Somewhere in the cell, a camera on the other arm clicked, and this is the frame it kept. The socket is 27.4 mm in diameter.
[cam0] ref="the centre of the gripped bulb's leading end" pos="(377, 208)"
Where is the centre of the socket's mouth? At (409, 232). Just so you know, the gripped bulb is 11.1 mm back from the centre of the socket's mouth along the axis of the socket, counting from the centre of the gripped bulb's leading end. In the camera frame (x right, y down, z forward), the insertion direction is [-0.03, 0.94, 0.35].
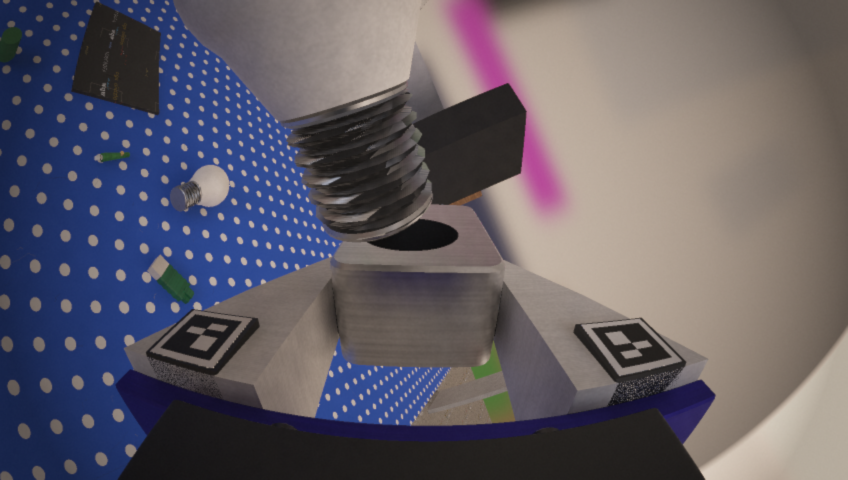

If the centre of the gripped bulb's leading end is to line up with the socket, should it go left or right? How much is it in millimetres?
8.0 mm right

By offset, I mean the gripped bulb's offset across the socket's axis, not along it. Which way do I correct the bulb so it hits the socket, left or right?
right

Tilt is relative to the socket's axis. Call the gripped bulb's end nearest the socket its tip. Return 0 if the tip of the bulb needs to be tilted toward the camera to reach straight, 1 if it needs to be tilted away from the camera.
0

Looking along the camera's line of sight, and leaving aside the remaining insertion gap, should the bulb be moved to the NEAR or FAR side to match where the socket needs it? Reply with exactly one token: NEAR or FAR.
FAR
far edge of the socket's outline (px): (407, 218)
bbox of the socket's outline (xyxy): [360, 218, 458, 251]
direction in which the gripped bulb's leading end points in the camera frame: [0.20, 0.78, 0.60]
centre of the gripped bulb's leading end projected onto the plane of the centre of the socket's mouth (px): (378, 254)
